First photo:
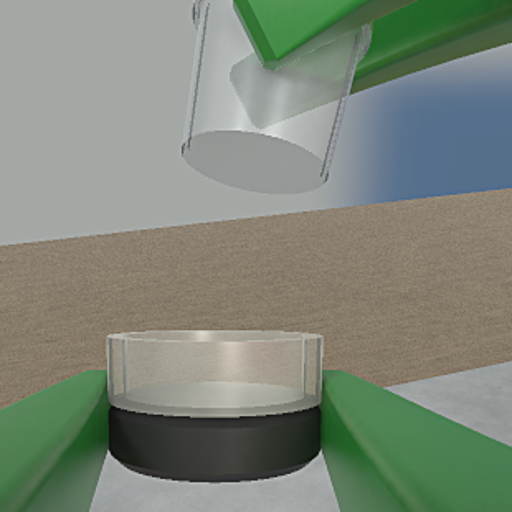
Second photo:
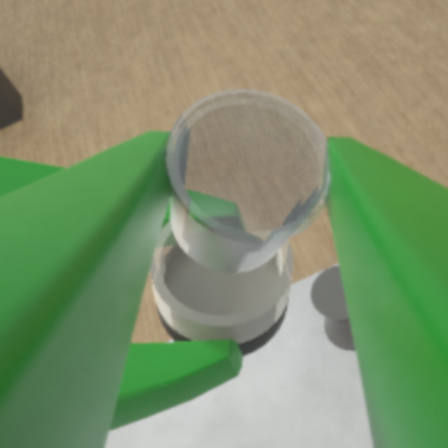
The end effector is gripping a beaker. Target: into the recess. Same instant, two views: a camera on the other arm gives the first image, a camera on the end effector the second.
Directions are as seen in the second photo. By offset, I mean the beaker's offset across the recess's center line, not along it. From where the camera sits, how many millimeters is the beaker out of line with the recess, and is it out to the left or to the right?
2 mm, to the right
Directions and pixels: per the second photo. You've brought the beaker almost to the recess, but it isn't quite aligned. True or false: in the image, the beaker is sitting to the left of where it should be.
False
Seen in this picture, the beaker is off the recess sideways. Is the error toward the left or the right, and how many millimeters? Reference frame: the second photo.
Toward the right, 2 mm
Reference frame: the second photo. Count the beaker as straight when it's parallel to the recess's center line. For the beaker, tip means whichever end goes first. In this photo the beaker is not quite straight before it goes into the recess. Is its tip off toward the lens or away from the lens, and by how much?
Away from the lens, 12°
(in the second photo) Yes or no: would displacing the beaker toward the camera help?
No
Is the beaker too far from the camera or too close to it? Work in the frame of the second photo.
Too close to the camera, by 8 mm.
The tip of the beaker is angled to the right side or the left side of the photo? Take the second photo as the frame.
It is angled to the left side.
